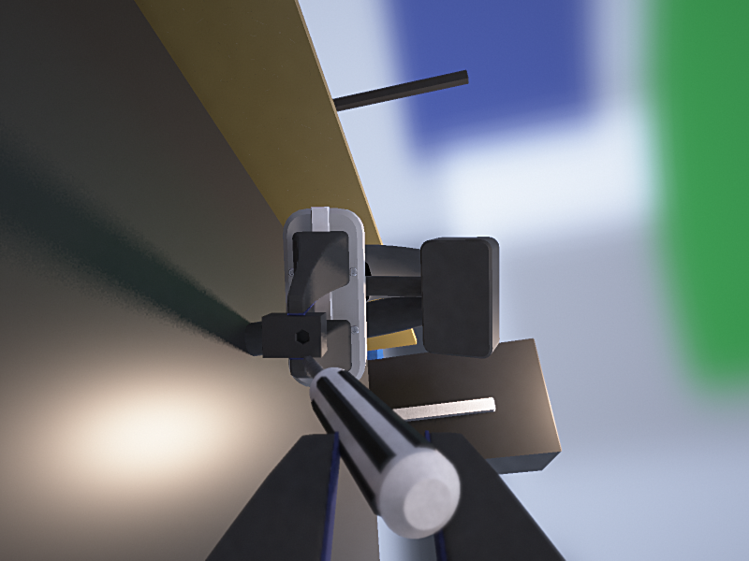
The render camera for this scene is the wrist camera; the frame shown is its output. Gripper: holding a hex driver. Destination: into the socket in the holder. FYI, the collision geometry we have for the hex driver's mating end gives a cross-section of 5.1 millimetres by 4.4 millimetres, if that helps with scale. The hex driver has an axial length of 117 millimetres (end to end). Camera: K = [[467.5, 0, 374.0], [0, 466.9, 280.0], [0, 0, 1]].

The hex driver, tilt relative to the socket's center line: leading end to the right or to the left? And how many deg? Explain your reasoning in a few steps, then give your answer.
Leading end at (308, 361)
50 mm back along its center line: (335, 394)
If it were straight, that would be at (277, 397)
The difference has a component of 56.0 px to the right
At about 3.42 px/mm, that's 56.0 / 3.42 = 16.4 mm
Its back end leans asin(16.4 / 50) = 19° that way, so its leading end points to the left
Answer: left, 19°
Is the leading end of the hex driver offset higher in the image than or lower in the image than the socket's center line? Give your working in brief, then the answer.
Leading end at (308, 361), socket at (302, 337)
Gap along the axis ≈ 0.9 mm
Pushed straight in, it lands at (308, 361)
Its miss has a component of 23.8 px toward the bottom of the picture
Scale that way ≈ 2.51 px/mm
Offset = 23.8 / 2.51 = 9.5 mm
Answer: lower
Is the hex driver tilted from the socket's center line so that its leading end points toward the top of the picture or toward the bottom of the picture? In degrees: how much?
0°
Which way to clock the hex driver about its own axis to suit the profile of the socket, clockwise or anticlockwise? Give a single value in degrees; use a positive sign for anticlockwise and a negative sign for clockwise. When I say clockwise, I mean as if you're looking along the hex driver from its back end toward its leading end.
23
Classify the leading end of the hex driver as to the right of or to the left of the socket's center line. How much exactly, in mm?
right, 2.4 mm
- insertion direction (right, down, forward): [0.03, -0.03, 1.00]
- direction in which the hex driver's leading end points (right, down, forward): [-0.30, -0.02, 0.95]
